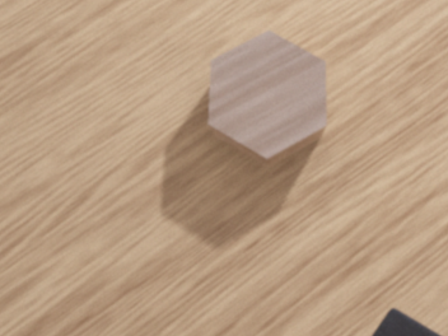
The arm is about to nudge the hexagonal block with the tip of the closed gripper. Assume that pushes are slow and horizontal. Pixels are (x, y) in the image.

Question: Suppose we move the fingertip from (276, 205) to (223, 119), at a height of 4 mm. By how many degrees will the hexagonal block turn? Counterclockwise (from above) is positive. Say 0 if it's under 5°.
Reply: -52
